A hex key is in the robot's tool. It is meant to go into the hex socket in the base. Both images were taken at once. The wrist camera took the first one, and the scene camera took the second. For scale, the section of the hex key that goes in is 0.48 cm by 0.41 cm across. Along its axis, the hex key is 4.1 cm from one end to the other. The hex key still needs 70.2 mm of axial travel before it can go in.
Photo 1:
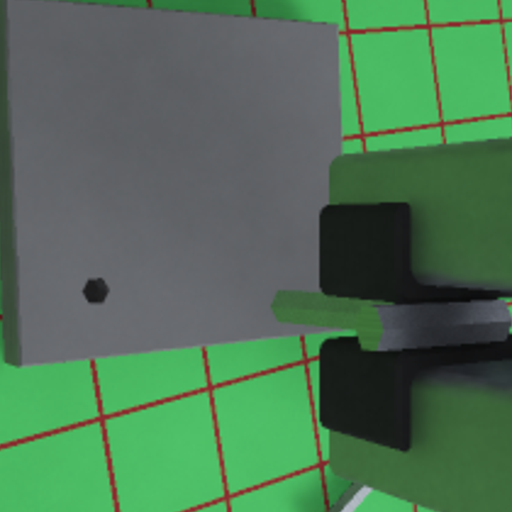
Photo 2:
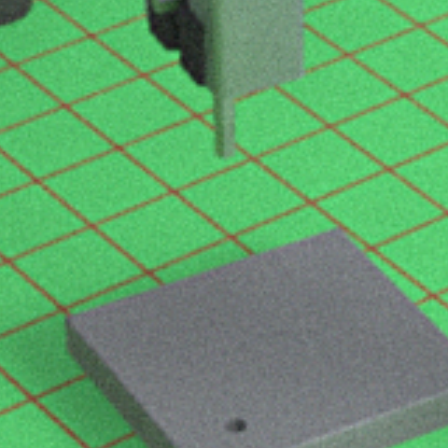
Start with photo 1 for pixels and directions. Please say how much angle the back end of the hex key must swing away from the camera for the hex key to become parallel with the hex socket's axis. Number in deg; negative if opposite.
0

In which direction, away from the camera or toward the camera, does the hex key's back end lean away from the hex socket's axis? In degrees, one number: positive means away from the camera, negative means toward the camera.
0

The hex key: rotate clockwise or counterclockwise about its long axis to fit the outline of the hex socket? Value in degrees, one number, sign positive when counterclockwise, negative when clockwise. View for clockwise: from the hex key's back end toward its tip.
2

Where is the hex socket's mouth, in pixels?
[96, 291]

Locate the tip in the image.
[284, 305]

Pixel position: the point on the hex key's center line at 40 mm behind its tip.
[486, 321]

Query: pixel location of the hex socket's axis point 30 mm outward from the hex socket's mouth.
[161, 299]

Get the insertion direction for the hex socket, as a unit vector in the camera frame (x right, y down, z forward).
[-0.56, 0.01, 0.83]

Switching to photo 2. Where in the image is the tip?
[225, 153]

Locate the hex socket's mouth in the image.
[235, 425]

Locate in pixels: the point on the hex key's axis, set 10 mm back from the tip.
[223, 111]

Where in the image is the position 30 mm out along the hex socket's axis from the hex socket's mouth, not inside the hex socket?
[232, 314]

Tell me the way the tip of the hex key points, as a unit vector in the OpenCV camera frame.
[-0.01, 0.79, 0.61]

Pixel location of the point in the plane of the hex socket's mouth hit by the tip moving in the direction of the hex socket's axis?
[233, 423]

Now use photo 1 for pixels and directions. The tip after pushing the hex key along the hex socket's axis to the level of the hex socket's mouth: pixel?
[95, 284]
